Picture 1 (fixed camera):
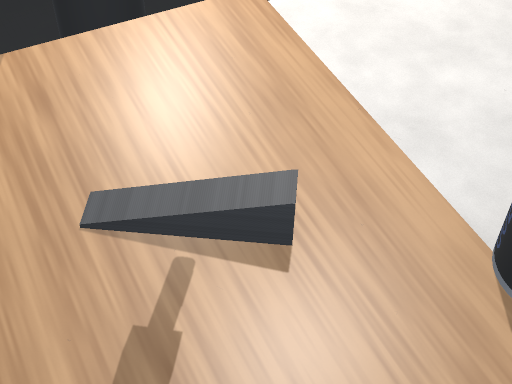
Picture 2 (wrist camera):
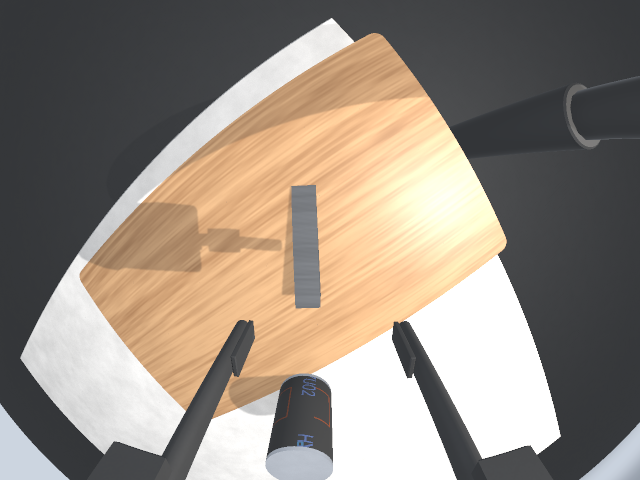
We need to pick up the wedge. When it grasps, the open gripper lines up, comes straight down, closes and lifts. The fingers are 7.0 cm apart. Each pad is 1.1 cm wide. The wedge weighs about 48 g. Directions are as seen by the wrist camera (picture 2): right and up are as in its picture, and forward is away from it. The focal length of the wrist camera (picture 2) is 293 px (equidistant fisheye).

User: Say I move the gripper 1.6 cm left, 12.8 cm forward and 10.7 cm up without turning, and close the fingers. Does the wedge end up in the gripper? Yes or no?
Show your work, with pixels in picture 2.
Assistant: Open fingertips: (267, 174) and (342, 174)
Their height above the table: 1.9 cm
Way in: clear.
Between the pads: nothing. They close 6.5 cm to the side of it.
Answer: No
